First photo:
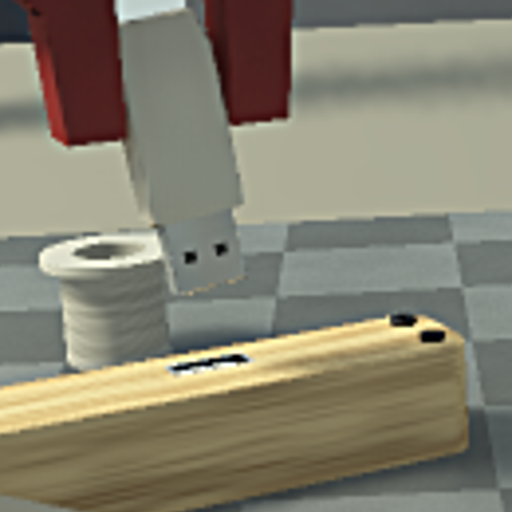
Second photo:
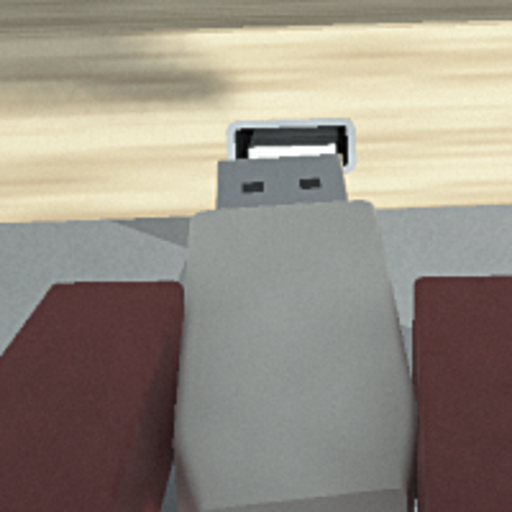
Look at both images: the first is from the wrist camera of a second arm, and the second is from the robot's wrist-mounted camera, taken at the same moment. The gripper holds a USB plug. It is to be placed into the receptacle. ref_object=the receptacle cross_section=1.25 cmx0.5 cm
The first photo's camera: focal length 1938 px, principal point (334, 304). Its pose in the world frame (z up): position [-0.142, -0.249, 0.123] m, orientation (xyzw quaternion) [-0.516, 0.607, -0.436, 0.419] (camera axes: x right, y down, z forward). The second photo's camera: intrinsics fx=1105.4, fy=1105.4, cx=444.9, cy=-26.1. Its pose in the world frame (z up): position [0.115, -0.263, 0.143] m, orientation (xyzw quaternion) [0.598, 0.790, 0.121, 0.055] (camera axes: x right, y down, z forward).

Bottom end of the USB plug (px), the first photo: (209, 285)
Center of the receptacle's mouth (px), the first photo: (209, 364)
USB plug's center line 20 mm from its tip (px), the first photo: (182, 165)
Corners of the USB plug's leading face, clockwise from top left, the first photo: (170, 292), (238, 273), (247, 277), (178, 296)
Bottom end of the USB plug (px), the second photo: (280, 175)
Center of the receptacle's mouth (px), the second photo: (291, 147)
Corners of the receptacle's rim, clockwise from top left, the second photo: (234, 128), (347, 124), (348, 166), (236, 170)
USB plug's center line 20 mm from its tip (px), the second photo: (288, 300)
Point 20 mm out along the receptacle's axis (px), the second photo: (275, 234)
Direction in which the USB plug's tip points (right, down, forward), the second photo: [-0.17, -0.34, 0.92]
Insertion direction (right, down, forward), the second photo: [-0.06, -0.26, 0.96]
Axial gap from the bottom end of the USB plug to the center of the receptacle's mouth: 14.4 mm
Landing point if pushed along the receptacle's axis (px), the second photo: (291, 119)
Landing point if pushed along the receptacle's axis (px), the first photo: (215, 369)
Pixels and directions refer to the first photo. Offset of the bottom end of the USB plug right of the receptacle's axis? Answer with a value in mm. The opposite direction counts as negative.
1.0
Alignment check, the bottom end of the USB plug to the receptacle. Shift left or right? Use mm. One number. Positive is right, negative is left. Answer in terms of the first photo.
-1.0
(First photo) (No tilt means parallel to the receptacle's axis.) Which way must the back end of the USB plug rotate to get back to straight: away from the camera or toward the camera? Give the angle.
Toward the camera, 3°
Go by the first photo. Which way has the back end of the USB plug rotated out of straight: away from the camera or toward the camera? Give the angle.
Away from the camera, 3°
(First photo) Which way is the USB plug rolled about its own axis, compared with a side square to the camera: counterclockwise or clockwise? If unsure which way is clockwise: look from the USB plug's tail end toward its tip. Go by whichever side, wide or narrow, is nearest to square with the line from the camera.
Counterclockwise
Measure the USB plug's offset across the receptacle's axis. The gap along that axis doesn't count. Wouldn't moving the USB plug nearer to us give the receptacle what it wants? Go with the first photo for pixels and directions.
No
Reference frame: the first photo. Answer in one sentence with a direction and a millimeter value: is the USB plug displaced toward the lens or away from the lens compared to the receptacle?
It is displaced 3.2 mm toward the lens.
